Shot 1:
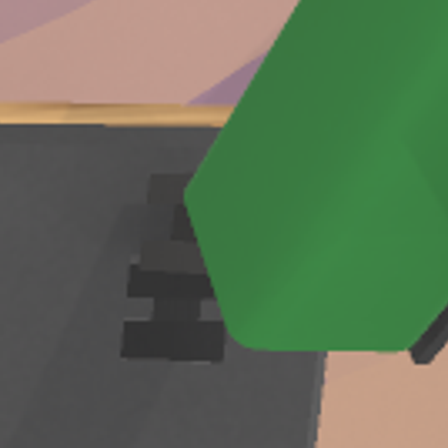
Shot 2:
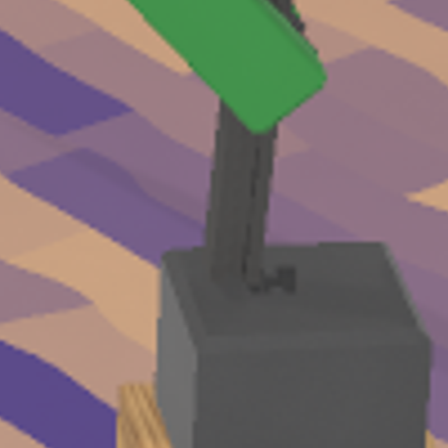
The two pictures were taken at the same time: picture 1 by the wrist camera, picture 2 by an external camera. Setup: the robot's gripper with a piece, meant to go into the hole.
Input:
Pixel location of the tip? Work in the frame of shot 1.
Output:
[190, 223]

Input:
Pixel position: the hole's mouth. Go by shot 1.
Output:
[176, 309]

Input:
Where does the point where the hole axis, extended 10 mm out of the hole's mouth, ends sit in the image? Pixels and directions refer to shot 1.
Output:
[243, 308]

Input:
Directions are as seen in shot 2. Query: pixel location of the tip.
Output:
[230, 272]

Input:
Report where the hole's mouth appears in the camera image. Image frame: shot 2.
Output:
[273, 280]

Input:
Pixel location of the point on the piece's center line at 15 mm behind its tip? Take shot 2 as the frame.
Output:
[240, 180]

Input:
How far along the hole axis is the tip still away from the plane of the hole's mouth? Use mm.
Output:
2 mm

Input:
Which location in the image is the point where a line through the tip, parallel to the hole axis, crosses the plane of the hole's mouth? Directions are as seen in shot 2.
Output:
[229, 284]

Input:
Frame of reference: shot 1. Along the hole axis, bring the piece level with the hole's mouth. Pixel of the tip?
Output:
[177, 224]

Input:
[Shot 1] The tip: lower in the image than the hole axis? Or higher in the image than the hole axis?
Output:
Higher

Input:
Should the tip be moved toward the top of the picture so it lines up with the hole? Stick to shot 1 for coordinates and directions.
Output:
No

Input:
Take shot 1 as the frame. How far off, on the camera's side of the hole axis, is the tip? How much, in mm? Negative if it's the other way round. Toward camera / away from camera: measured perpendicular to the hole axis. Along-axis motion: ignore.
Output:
0

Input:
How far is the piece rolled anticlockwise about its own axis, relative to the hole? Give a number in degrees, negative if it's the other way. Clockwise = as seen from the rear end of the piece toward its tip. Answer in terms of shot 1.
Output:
0

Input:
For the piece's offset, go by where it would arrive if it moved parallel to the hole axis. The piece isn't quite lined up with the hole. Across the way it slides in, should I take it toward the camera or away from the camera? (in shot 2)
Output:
away

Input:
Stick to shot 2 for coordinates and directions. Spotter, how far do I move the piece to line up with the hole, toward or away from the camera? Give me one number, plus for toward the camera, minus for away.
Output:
-2 mm
